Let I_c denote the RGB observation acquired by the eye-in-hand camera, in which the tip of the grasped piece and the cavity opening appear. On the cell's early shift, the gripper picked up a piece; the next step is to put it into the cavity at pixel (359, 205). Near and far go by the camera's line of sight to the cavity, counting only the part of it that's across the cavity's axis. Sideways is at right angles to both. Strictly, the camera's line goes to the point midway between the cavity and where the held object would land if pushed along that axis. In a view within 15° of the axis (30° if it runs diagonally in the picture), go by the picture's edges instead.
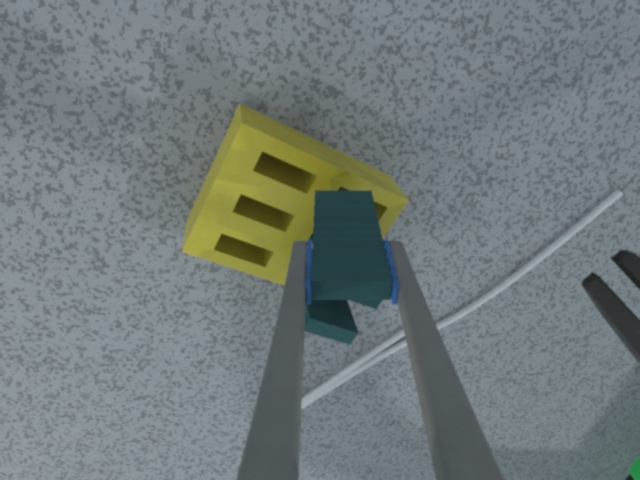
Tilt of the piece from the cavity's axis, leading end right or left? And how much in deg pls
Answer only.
8° right
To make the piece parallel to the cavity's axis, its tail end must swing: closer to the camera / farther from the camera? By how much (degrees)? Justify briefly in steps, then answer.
If it were straight, the piece would be seen about 30° from end-on
It's seen about 24° from end-on
Its tail end leans 30 - 24 = 6° closer to the camera, so its leading end points farther from the camera
Final answer: 6° farther
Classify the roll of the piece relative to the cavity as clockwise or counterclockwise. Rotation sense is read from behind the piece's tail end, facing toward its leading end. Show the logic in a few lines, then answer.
Across its leading end, its midline runs from [315, 198] to [371, 198]
Matched to the cavity, that would run from [318, 185] to [366, 210]
So it's rolled about 29° counterclockwise
Final answer: counterclockwise
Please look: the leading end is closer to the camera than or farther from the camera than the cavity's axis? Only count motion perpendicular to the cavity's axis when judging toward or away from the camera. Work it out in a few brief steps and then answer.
Leading end at [343, 198], cavity at [359, 205]
Gap along the axis ≈ 11.1 mm
Pushed straight in, it lands at [338, 189]
Its miss has a component of 24.1 px closer to the camera
Scale that way ≈ 1.55 px/mm
Offset = 24.1 / 1.55 = 15.5 mm
Final answer: closer
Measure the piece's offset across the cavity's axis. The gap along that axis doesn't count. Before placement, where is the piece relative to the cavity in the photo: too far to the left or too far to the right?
It's too far to the left.
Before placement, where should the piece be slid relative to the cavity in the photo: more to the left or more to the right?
It should be slid more to the right.
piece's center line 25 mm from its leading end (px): [344, 219]
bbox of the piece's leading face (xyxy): [314, 190, 371, 205]
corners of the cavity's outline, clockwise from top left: [340, 186], [387, 207], [377, 223], [329, 203]
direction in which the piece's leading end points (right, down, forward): [0.01, -0.49, 0.87]
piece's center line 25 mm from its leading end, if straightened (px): [354, 221]
